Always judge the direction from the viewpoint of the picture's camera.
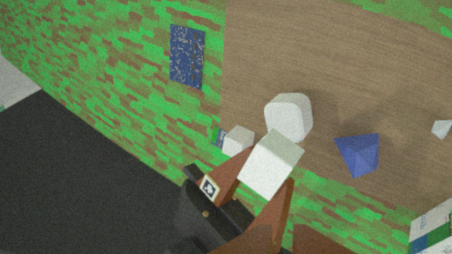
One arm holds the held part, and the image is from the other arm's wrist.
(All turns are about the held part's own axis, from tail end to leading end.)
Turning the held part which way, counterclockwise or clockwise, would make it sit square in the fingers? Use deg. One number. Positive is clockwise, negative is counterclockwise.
+15
